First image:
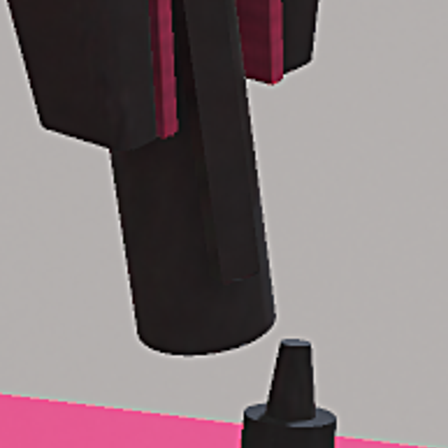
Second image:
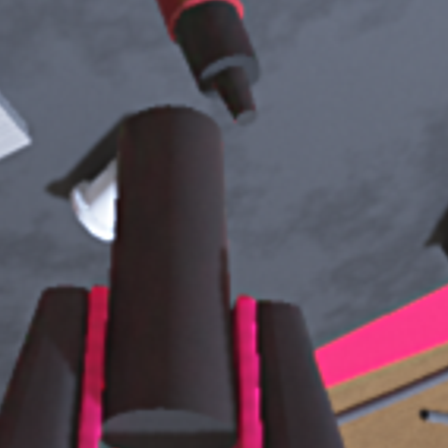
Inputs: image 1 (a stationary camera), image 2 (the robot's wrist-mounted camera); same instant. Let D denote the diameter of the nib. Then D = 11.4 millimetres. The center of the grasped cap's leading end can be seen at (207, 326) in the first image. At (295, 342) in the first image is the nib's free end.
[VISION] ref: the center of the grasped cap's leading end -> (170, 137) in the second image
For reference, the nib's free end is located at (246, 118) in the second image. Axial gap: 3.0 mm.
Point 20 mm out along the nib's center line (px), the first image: (309, 162)
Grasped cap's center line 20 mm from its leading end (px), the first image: (182, 150)
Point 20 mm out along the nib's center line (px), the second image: (295, 233)
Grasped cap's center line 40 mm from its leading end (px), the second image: (167, 427)
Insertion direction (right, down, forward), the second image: [-0.21, -0.70, 0.68]
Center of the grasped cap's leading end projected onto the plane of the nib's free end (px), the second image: (165, 121)
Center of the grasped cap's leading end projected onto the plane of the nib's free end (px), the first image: (205, 354)
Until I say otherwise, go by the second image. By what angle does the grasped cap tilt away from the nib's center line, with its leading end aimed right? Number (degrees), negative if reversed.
14.4
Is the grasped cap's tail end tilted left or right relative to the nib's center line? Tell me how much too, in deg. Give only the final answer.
Left, 14.4 degrees
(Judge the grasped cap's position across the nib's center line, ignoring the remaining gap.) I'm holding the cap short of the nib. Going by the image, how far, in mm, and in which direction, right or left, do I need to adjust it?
11.4 mm, right
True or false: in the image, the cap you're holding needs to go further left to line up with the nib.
False
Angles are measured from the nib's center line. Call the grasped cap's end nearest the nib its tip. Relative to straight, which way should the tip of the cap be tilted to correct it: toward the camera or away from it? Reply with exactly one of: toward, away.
toward
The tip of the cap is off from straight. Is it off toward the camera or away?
away
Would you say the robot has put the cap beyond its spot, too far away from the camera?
No
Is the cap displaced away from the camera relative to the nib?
No
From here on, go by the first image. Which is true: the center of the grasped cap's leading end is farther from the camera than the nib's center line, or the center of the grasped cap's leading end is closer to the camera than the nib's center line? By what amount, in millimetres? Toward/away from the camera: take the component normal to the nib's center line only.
Closer, 8.6 mm
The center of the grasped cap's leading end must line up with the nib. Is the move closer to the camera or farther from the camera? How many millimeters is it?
Farther, 8.6 mm
